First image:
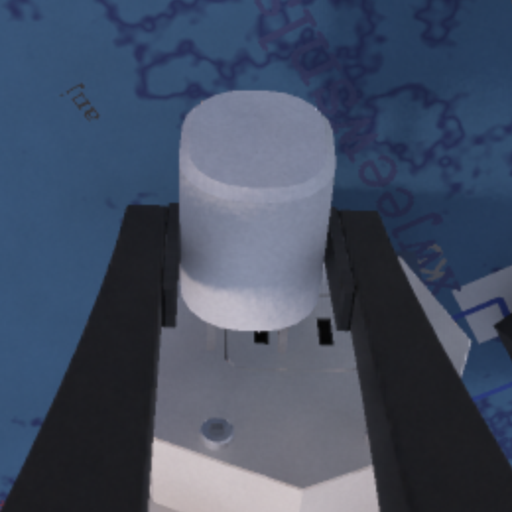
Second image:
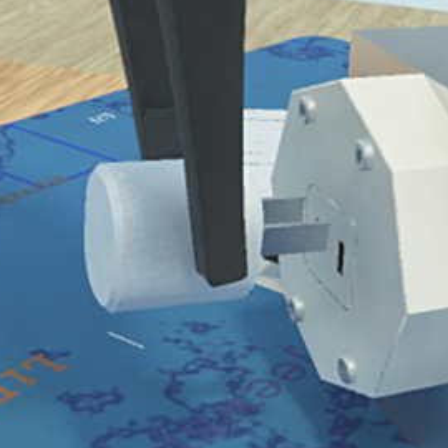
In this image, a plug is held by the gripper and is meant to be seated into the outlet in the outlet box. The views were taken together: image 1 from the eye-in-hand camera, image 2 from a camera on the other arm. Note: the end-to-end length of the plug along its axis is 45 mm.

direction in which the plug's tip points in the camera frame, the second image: [0.87, -0.08, 0.48]

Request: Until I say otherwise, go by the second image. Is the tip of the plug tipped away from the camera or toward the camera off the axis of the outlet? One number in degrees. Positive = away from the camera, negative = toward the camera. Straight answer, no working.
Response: 2
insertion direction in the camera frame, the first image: [-0.01, 0.77, 0.64]
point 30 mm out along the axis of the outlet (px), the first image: (307, 208)
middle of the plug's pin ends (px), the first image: (246, 340)
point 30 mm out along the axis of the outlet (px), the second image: (199, 263)
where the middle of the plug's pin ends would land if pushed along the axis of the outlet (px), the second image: (351, 217)
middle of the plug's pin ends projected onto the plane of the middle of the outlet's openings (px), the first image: (244, 371)

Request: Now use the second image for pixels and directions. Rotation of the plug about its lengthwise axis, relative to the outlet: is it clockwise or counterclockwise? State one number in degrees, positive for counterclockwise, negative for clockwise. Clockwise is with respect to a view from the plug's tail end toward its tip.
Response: -2
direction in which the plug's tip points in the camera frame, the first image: [0.01, 0.74, 0.68]
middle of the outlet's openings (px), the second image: (328, 246)
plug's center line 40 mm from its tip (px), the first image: (256, 163)
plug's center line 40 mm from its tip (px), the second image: (125, 236)
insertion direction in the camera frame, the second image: [0.89, -0.12, 0.45]
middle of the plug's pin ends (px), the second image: (315, 222)

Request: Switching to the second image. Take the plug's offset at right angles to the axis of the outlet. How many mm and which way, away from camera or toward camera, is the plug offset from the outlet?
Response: 13.9 mm toward the camera.

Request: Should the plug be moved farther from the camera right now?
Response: Yes
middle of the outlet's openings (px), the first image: (293, 330)

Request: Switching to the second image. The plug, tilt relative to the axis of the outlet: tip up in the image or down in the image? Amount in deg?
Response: down, 2°

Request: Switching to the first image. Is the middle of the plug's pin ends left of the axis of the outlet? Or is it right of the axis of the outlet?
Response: left

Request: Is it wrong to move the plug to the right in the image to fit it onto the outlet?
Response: No
